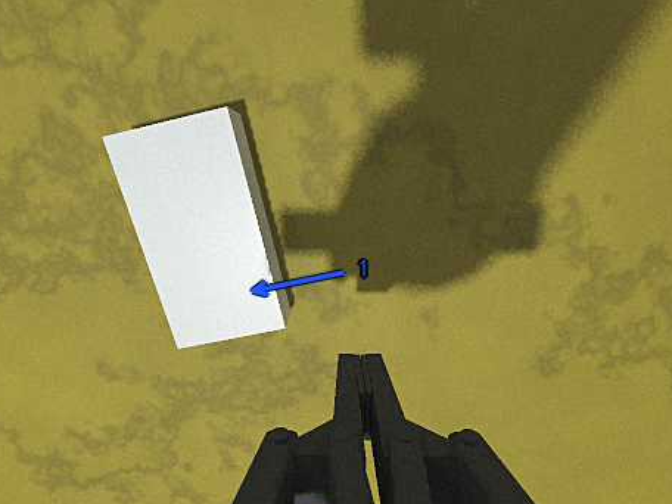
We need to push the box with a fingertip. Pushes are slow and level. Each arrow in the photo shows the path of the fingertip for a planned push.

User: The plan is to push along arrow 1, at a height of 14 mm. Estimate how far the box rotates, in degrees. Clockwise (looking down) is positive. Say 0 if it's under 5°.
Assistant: 18

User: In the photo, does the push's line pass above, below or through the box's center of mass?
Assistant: Below it

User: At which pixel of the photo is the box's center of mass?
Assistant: (208, 234)

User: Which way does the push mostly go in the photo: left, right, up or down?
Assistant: left
